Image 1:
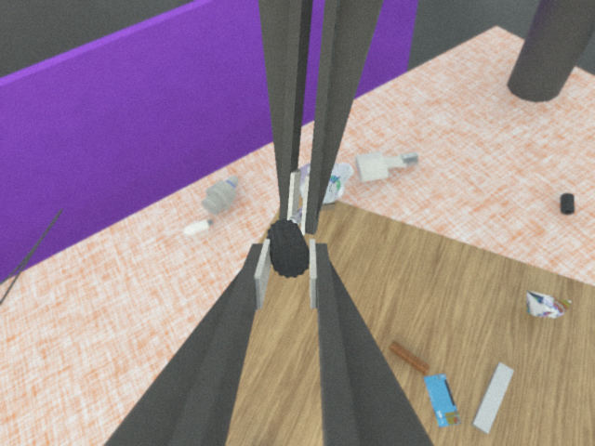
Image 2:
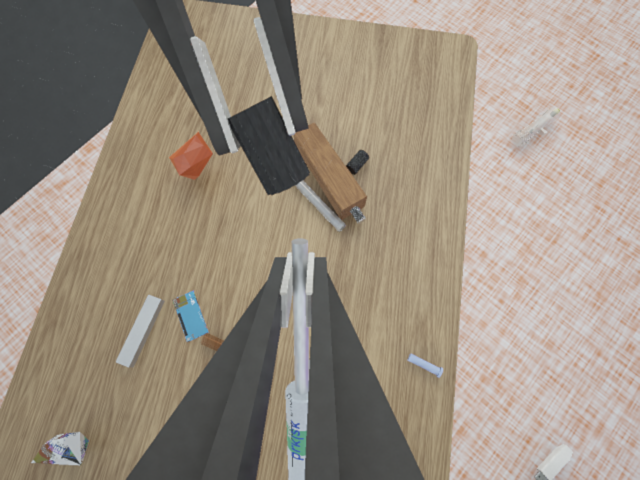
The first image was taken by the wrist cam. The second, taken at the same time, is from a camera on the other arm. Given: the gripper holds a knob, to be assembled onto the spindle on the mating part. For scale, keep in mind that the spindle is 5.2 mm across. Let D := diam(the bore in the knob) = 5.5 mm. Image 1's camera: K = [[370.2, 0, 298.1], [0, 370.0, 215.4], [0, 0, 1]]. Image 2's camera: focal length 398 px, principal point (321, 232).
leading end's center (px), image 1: (283, 235)
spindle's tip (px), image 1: (291, 224)
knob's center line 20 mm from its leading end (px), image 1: (290, 255)
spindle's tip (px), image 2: (299, 241)
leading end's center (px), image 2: (288, 183)
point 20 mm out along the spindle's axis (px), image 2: (298, 178)
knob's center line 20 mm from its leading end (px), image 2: (255, 119)
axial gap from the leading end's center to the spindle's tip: 19 mm
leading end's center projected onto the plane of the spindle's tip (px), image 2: (290, 244)
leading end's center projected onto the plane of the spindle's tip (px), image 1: (298, 220)
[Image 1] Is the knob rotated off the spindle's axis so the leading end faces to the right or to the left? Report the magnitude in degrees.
left, 26 deg
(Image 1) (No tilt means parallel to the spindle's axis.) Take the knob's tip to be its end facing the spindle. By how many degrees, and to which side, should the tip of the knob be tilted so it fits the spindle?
26° to the right
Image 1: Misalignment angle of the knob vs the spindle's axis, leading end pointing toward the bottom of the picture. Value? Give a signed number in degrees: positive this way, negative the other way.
-1
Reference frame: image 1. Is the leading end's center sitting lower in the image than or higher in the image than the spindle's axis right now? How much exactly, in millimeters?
higher, 2 mm
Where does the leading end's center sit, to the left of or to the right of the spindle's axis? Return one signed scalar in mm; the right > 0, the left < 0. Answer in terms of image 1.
+3
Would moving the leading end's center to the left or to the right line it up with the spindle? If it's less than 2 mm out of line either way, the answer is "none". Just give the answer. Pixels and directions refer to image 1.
left
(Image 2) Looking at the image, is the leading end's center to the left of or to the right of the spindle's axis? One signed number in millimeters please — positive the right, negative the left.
-3
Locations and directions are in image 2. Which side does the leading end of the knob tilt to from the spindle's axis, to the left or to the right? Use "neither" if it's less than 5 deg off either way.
right
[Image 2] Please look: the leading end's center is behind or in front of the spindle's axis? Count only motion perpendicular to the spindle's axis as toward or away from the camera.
in front
